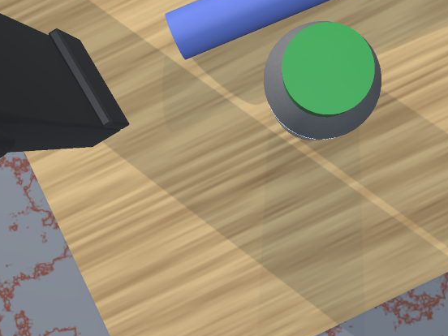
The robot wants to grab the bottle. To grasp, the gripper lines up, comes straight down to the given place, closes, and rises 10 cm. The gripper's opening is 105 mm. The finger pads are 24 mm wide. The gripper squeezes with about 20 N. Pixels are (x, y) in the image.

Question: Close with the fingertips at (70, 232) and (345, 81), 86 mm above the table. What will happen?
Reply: A finger hits the bottle on the way in.
